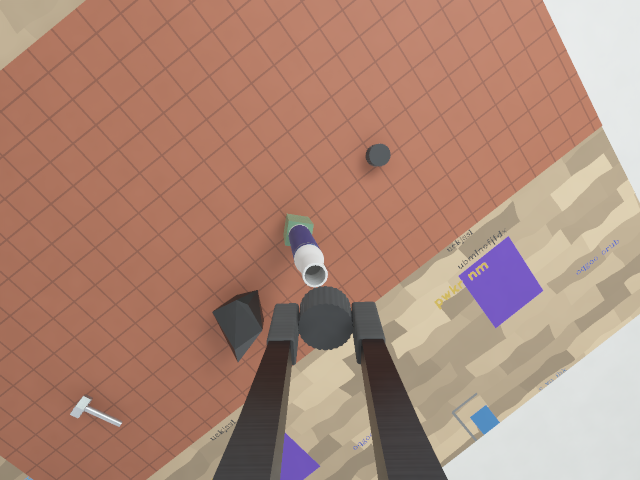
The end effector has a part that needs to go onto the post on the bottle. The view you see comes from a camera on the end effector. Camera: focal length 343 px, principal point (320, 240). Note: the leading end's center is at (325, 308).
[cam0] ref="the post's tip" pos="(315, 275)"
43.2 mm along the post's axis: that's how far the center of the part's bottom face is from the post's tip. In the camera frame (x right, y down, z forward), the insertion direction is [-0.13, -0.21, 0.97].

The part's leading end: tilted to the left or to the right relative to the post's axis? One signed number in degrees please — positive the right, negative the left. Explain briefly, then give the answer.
Leading end at (325, 308)
10 mm back along its center line: (325, 322)
If it were straight, that would be at (329, 318)
The difference has a component of 4.7 px to the left
At about 2.65 px/mm, that's 4.7 / 2.65 = 1.8 mm
Its tail end leans asin(1.8 / 10) = 10° that way, so its leading end points to the right
Answer: +10

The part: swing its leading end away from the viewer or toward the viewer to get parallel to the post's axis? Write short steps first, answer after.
Leading end at (325, 308)
10 mm back along its center line: (325, 322)
If it were straight, that would be at (329, 318)
The difference has a component of 2.4 px away from the viewer
At about 2.42 px/mm, that's 2.4 / 2.42 = 1.0 mm
Its tail end leans asin(1.0 / 10) = 6° that way, so its leading end points toward the viewer
Answer: away

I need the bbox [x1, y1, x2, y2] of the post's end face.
[302, 262, 327, 287]

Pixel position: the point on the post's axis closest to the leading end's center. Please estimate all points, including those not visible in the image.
(327, 308)

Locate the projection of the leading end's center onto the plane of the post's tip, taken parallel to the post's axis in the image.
(313, 275)
